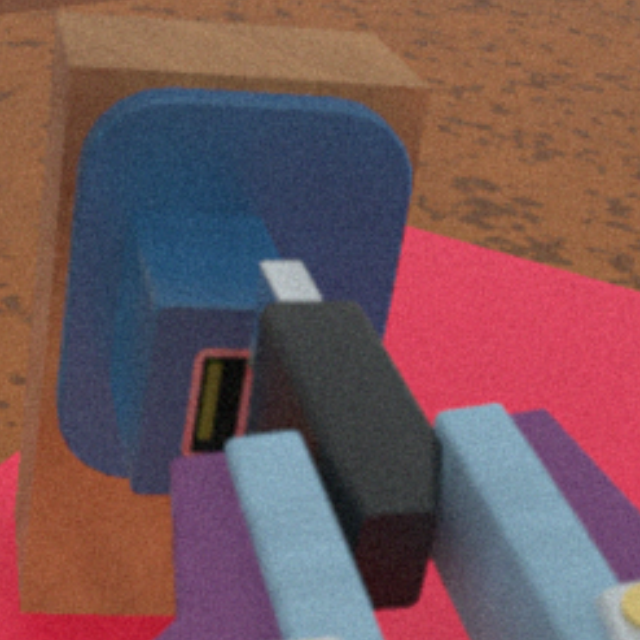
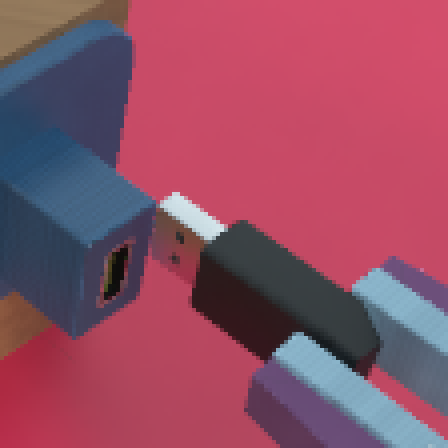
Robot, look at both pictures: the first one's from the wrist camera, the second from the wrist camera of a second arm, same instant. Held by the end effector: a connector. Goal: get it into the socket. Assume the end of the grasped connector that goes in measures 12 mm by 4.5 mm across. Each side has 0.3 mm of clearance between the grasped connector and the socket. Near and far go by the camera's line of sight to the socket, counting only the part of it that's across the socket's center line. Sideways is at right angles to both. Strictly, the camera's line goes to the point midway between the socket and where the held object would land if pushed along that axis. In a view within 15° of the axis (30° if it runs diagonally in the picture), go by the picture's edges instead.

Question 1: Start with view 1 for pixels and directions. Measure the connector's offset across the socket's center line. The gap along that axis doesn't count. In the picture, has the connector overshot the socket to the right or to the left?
It has overshot to the right.
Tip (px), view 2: [161, 223]
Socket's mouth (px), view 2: [115, 273]
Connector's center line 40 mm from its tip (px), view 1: [383, 544]

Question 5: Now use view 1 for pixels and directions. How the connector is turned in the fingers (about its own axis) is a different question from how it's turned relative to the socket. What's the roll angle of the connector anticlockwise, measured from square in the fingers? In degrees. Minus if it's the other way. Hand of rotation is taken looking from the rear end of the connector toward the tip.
-7
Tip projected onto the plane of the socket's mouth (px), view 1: [264, 291]
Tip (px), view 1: [274, 313]
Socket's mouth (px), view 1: [218, 406]
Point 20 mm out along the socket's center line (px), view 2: [197, 338]
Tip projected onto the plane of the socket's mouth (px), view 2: [139, 206]
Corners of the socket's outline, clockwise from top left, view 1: [203, 355], [249, 356], [232, 454], [188, 453]
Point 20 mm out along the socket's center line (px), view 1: [251, 508]

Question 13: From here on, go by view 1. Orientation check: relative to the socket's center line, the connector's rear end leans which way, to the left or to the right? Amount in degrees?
Right, 1°
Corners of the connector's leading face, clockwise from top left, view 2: [157, 204], [176, 190], [165, 241], [147, 254]

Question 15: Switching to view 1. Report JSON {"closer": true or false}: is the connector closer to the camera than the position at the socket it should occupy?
{"closer": true}

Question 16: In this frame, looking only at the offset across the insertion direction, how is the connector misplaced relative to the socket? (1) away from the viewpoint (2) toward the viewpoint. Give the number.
2

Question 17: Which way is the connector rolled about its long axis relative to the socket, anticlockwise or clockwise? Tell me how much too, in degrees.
Anticlockwise, 2°
